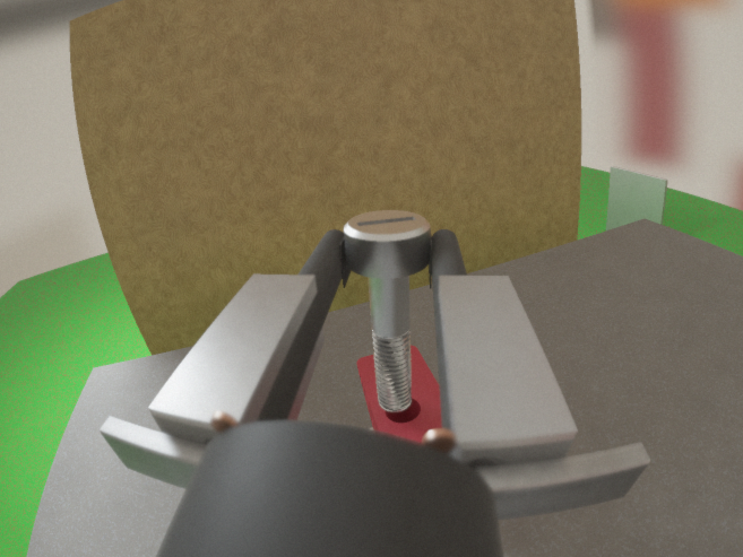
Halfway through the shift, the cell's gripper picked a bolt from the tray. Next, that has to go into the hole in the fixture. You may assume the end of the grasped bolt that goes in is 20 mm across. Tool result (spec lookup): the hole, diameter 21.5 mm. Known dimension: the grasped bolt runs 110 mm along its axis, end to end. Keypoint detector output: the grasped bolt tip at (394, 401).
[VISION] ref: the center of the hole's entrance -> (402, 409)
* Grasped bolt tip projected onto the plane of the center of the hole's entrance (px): (396, 409)
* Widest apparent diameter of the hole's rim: 36 px
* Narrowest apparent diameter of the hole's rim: 26 px
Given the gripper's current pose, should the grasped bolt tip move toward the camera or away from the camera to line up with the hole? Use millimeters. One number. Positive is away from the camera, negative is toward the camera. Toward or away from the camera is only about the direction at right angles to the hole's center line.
-1.1
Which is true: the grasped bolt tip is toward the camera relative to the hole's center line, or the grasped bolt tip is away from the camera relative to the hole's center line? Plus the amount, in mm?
Away, 1.1 mm
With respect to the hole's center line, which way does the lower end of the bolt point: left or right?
Left
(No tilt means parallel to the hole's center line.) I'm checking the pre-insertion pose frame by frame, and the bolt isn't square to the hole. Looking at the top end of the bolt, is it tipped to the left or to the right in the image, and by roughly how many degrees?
To the right, about 5°
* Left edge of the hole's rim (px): (385, 412)
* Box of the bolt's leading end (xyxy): [379, 390, 410, 412]
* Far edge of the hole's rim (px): (400, 397)
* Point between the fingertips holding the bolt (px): (389, 248)
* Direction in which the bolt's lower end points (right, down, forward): [0.00, 0.92, 0.38]
